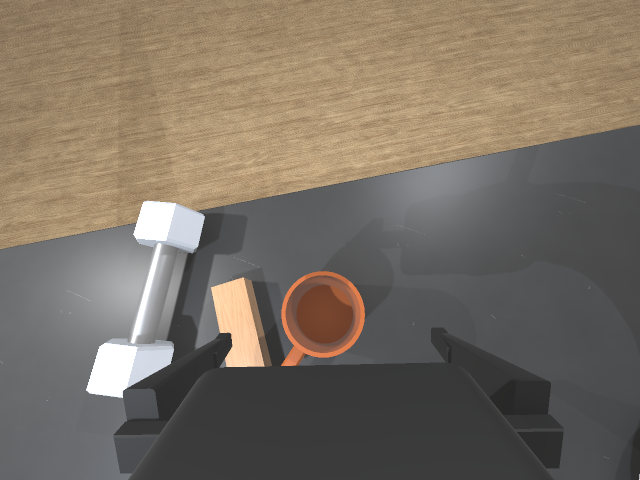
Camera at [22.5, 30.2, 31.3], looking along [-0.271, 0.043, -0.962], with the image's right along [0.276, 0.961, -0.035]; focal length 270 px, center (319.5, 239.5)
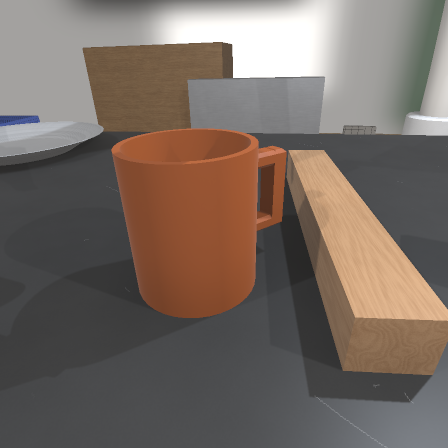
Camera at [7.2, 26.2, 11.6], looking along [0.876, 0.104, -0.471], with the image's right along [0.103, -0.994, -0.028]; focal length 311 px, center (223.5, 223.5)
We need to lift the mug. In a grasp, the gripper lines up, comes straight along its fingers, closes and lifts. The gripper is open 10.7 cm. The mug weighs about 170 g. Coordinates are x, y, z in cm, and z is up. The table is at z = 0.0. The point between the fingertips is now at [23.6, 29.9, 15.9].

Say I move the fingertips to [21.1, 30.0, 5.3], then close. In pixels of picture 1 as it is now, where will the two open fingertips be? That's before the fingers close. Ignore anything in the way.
[266, 303] and [380, 300]

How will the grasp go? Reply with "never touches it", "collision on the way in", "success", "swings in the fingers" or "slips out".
success
